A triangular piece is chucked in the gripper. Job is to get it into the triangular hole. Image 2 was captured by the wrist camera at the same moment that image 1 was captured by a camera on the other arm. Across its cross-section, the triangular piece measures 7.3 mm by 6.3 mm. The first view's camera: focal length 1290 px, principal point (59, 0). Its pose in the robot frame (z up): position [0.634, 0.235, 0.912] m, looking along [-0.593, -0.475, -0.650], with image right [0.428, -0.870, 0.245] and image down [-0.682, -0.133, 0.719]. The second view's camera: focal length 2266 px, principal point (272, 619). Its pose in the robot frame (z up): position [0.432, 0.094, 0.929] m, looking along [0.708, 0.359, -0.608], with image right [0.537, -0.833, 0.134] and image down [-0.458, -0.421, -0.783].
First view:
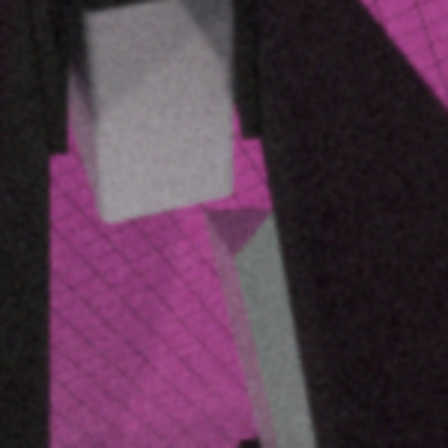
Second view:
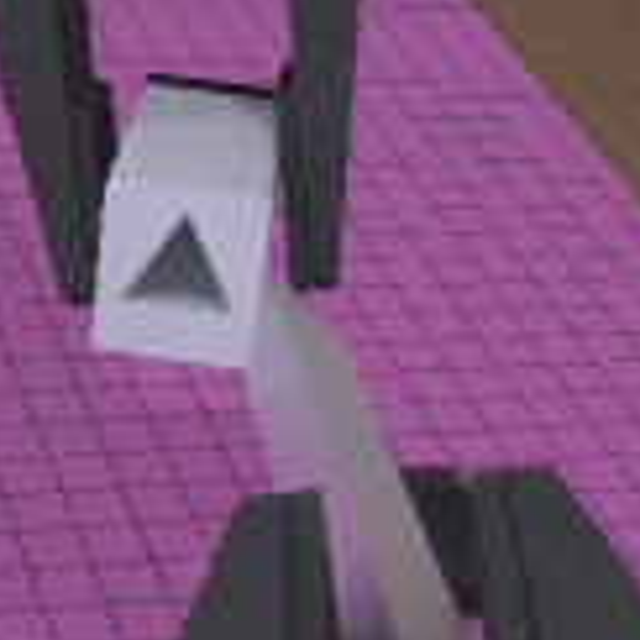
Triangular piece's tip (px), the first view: (237, 224)
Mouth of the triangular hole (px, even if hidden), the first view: (149, 155)
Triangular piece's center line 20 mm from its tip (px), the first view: (266, 350)
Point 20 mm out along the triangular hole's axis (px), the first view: (155, 289)
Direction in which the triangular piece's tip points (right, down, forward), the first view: [-0.24, -0.77, -0.59]
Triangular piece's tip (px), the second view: (285, 330)
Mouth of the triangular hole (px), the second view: (180, 275)
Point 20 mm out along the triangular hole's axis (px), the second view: (154, 382)
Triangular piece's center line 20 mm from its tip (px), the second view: (321, 432)
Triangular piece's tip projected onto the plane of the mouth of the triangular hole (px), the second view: (292, 273)
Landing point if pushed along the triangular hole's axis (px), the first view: (238, 146)
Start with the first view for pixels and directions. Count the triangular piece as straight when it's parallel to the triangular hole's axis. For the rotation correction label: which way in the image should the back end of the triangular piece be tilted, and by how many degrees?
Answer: Left, 9°
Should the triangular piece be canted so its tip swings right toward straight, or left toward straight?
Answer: Right
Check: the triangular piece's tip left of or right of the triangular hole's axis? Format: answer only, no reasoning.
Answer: Right
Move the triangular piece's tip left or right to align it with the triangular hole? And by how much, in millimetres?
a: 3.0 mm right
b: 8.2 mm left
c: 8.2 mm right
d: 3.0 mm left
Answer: b
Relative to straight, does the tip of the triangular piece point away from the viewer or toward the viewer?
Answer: away
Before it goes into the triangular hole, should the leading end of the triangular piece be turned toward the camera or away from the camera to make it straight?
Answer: toward
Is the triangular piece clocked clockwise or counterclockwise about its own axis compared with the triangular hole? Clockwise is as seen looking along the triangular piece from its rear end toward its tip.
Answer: Counterclockwise
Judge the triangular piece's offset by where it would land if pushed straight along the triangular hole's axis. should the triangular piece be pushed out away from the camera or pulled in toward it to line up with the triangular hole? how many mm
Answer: pulled in toward the camera, 1.0 mm
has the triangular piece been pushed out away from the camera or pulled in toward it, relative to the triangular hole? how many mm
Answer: pushed out away from the camera, 1.0 mm
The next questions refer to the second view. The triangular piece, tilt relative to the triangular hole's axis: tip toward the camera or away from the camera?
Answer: Away
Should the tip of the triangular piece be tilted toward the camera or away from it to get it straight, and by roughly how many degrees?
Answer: Toward the camera, 5°
